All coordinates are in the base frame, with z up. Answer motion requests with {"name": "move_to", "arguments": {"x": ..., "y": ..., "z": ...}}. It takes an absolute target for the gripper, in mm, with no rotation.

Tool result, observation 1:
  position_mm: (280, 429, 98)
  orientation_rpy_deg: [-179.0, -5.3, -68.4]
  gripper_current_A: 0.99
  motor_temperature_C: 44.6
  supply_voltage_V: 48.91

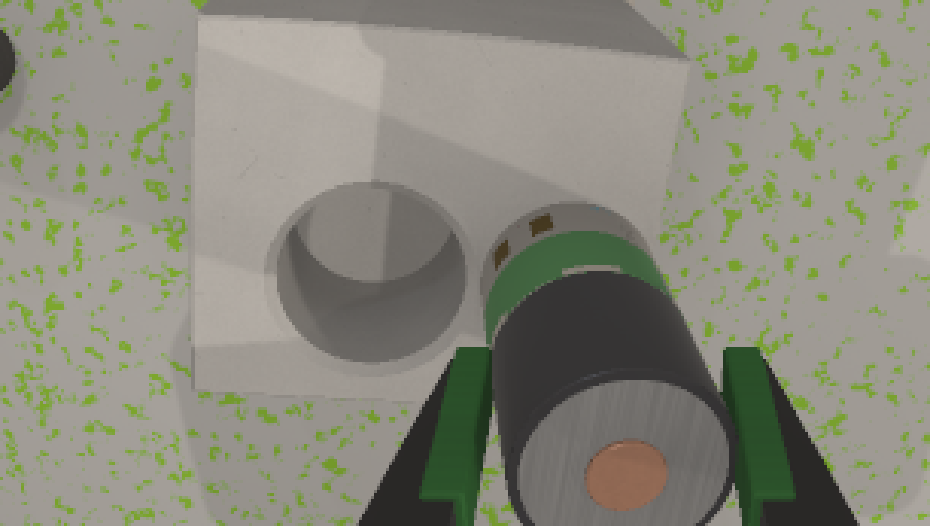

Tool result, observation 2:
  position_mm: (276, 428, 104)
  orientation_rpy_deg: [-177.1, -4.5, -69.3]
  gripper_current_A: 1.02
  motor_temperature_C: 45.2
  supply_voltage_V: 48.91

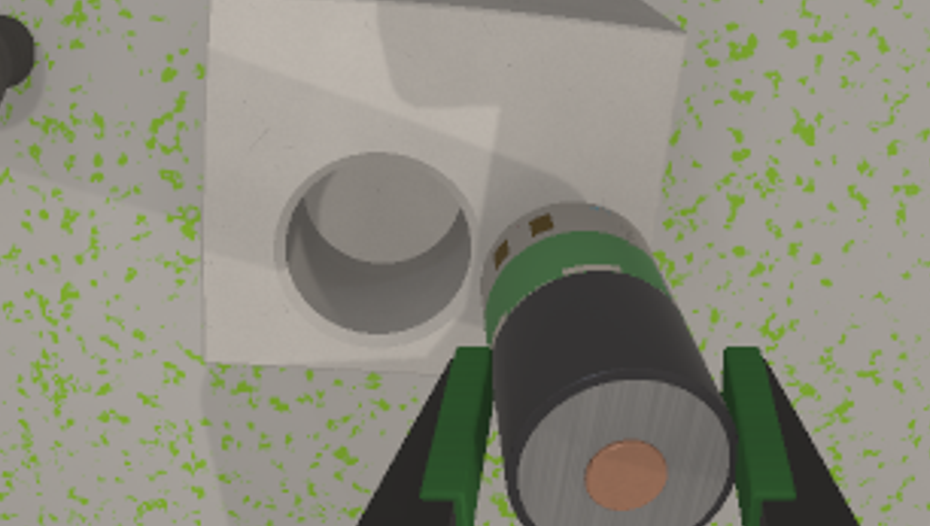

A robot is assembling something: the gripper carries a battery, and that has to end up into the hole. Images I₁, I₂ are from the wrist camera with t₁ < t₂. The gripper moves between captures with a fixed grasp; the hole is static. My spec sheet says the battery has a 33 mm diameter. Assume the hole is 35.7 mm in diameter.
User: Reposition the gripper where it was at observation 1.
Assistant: {"name": "move_to", "arguments": {"x": 280, "y": 429, "z": 98}}

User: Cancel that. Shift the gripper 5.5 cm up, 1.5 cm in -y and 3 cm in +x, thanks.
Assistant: {"name": "move_to", "arguments": {"x": 306, "y": 413, "z": 159}}
